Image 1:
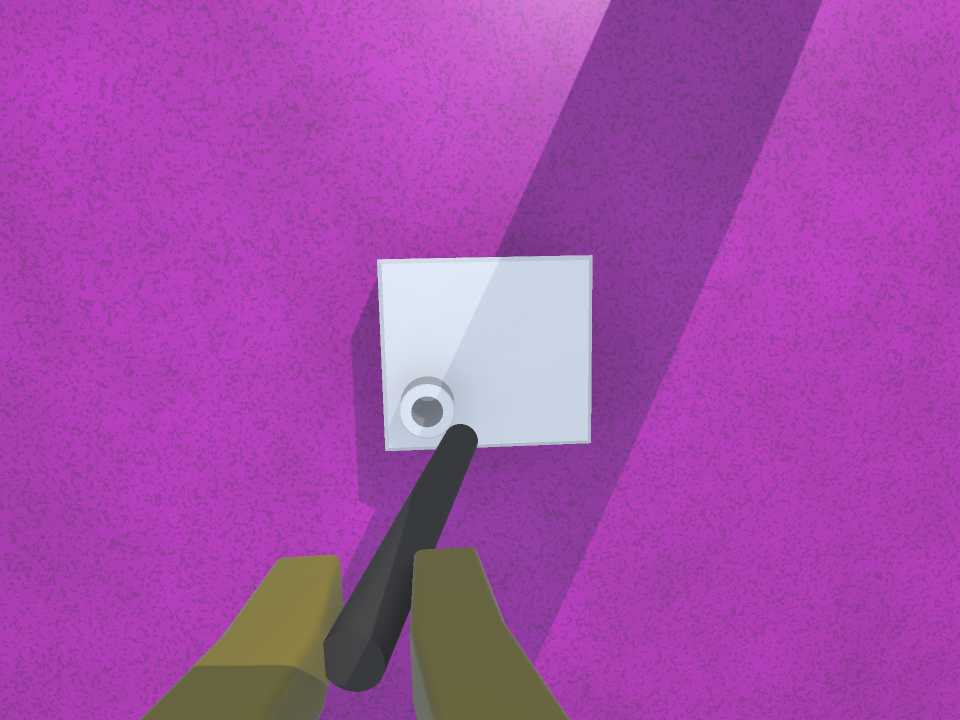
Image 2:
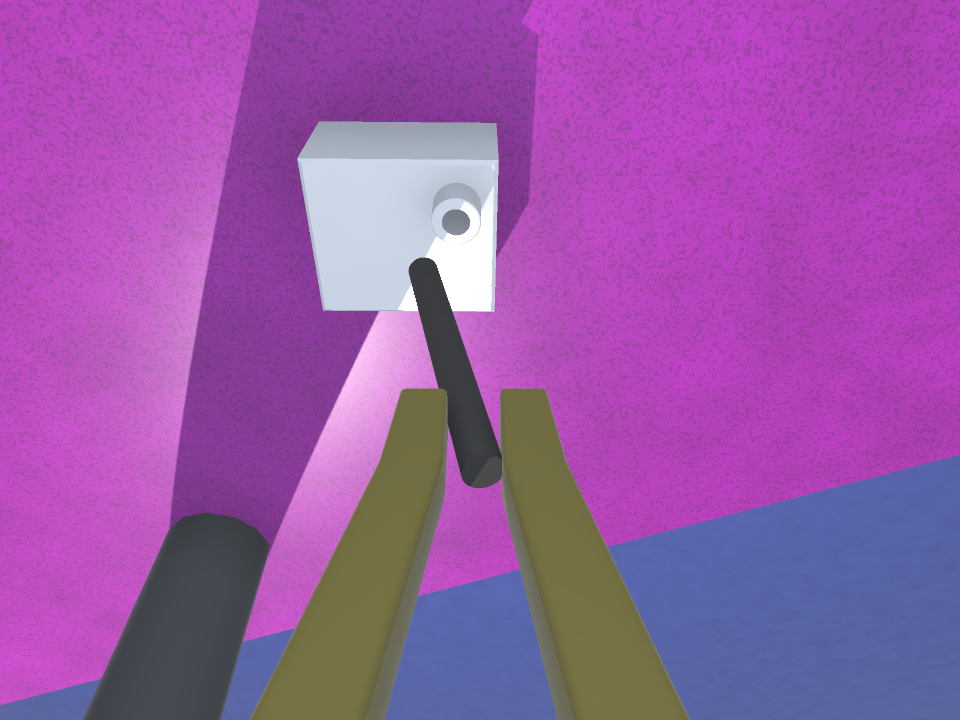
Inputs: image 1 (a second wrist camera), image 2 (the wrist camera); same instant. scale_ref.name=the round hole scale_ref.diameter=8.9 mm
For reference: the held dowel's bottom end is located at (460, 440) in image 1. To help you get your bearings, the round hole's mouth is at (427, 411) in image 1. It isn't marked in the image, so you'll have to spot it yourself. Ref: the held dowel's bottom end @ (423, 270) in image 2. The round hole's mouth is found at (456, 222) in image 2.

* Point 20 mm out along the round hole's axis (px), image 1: (426, 430)
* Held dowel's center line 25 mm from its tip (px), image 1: (440, 481)
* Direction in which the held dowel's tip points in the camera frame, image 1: [0.13, -0.21, 0.97]
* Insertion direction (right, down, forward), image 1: [-0.07, -0.16, 0.99]
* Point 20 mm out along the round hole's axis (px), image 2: (453, 254)
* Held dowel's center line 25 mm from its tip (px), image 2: (437, 317)
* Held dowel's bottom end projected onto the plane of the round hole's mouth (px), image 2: (429, 222)
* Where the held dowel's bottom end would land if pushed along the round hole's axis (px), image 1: (456, 411)
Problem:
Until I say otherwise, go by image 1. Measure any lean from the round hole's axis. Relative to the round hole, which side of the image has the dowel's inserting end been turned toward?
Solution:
Right
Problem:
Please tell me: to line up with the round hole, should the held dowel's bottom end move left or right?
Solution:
Left
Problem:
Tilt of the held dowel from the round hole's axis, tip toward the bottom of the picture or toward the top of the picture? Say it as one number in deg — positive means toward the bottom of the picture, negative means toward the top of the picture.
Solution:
-3
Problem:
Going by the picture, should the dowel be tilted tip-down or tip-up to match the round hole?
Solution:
tip-down
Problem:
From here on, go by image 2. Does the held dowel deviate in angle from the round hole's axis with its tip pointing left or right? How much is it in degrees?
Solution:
11° left
